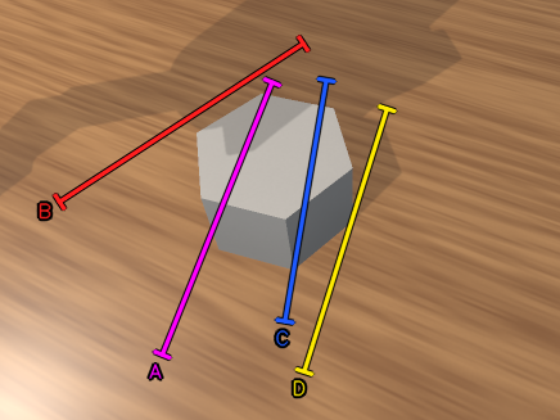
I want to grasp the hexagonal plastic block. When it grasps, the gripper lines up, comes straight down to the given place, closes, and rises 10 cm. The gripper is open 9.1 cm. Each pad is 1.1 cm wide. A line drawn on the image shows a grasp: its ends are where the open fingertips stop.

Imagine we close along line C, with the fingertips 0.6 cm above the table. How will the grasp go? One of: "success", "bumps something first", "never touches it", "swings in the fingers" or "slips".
success
